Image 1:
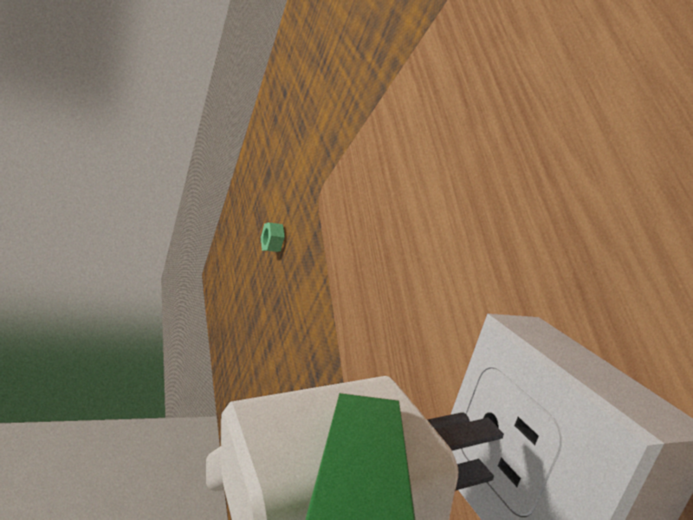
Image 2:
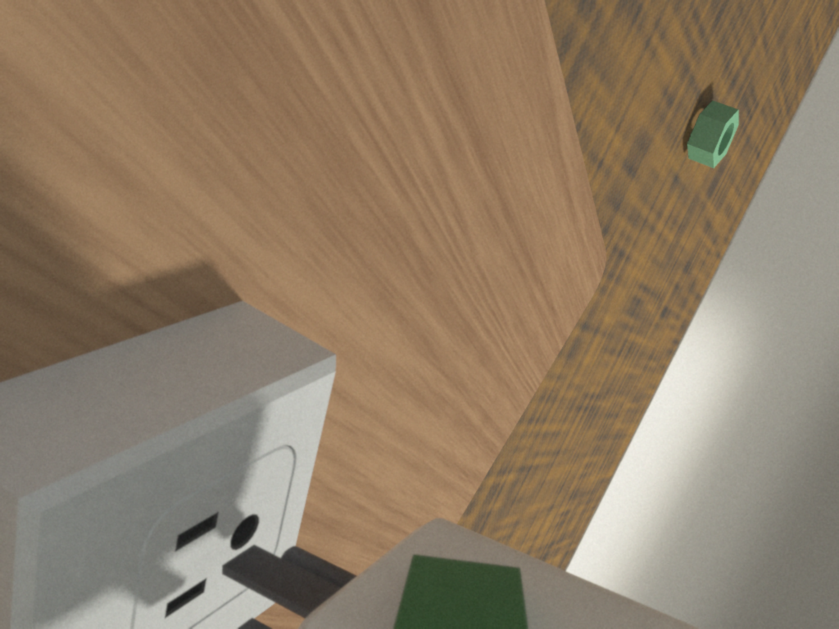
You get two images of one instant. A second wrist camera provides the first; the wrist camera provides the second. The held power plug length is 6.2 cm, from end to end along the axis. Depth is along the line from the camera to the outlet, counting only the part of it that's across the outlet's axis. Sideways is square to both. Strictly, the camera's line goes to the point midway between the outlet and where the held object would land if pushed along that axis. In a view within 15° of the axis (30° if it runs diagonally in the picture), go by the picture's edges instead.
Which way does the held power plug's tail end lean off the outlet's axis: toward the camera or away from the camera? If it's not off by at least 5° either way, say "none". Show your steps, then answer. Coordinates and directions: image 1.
If it were straight, the held power plug would be seen about 49° from end-on
It's seen about 56° from end-on
Its tail end leans 56 - 49 = 7° away from the camera, so its tip points toward the camera
Final answer: away

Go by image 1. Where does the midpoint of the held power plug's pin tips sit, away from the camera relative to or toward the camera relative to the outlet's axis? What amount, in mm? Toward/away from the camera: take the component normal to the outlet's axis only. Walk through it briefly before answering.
Image 1: tip at (479, 435), outlet at (504, 438)
Image 2: tip at (260, 578), outlet at (217, 549)
Let g be the gap along the axis, d the offset away from image 1's camera, and s the offset downward in image 1
s ≈ -1.2 mm
In image 1 it looks 6.0 mm out along the axis: 0.73 g + 0.68 d = 6.0
In image 2 it looks -0.3 mm across the axis (down is positive): -1.0 d - 0.01 s = -0.3
Solving: g = 7.9 mm, d = 0.3 mm
Final answer: away, 0.3 mm

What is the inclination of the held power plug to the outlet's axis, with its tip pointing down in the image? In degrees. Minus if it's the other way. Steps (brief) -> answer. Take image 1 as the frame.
Tip at (479, 435)
50 mm back along its center line: (290, 479)
If it were straight, that would be at (296, 446)
The difference has a component of 33.2 px down in the image
At about 4.98 px/mm, that's 33.2 / 4.98 = 6.7 mm
Its tail end leans asin(6.7 / 50) = 8° that way, so its tip points up in the image
Final answer: -8

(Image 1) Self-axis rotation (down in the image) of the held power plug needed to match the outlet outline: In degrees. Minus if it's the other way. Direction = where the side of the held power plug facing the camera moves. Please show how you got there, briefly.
Across its tip, its midline runs from (461, 415) to (499, 456)
Matched to the outlet, that would run from (461, 415) to (499, 457)
So it's rolled about 0°
Final answer: 0
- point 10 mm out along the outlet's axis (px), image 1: (474, 440)
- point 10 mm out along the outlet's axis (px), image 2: (266, 585)
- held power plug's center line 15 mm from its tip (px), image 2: (341, 620)
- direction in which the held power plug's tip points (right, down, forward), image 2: [-0.84, -0.26, 0.48]
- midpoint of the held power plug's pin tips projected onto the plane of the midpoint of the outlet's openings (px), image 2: (221, 549)
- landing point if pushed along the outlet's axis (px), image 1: (502, 433)
